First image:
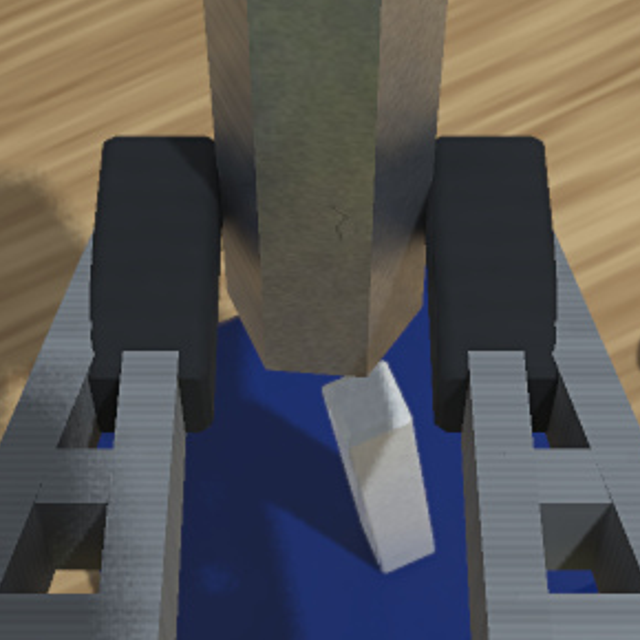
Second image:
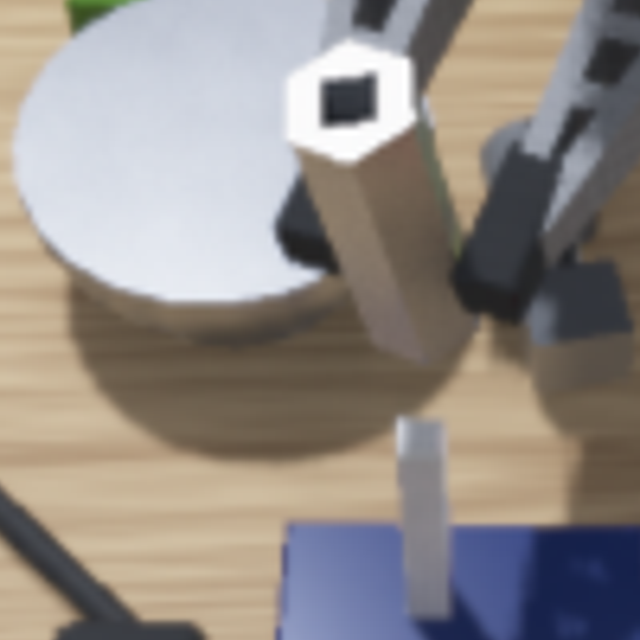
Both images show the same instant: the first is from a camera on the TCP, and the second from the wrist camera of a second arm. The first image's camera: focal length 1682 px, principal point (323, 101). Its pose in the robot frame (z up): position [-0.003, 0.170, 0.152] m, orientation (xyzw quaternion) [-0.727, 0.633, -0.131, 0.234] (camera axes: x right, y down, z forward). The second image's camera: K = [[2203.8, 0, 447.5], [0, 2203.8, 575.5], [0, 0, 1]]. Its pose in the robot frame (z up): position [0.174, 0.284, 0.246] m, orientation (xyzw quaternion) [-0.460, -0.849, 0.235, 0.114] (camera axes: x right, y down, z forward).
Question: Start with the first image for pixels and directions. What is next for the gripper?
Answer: Swing the held piece's top 8° to the left and 7° toward the viewer, pivoting on its bottom. Turn it 3° clockwise, as seen from its top. Shift the held piece 1 mm to the right and 1 mm away from the viewer. Then slide it straight on.
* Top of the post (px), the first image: (365, 401)
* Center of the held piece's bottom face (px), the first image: (324, 301)
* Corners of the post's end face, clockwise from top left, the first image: (327, 387), (381, 363), (404, 415), (349, 439)
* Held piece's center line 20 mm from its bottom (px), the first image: (324, 139)
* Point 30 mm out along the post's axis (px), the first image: (331, 257)
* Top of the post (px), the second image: (420, 435)
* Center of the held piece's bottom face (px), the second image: (426, 313)
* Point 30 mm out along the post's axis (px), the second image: (412, 292)
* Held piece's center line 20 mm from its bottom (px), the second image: (392, 220)
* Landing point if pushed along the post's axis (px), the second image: (432, 430)
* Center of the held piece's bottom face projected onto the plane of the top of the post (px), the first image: (353, 415)
